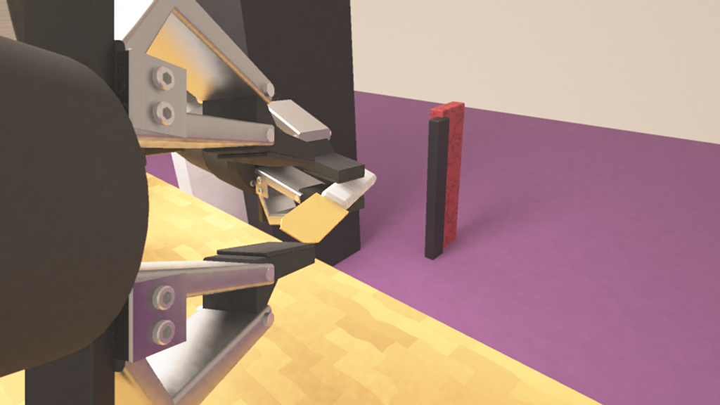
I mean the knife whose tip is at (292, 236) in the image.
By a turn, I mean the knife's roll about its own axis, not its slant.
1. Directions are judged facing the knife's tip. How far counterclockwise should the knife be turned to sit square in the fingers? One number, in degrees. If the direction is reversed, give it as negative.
24
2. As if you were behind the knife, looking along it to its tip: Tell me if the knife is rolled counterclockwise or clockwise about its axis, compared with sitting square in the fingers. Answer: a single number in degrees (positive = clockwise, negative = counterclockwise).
-24
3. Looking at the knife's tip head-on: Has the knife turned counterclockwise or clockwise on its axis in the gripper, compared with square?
Clockwise
